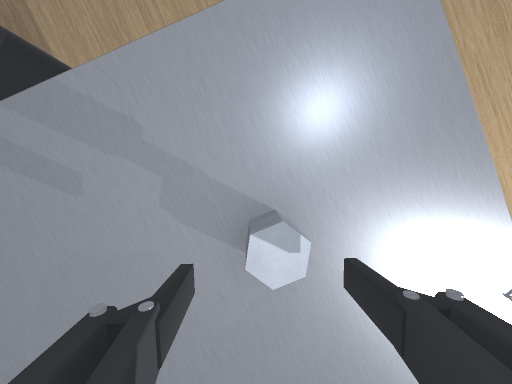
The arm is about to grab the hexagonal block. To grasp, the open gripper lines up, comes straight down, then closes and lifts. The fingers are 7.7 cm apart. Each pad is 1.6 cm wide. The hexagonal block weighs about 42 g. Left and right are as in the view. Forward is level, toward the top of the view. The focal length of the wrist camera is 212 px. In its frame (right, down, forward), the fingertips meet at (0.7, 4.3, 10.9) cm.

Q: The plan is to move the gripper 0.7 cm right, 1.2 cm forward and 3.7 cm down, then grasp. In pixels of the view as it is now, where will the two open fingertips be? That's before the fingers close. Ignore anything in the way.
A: (218, 234) and (330, 231)

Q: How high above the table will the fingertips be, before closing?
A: 2.0 cm

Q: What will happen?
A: It's held firmly, and lifts cleanly.
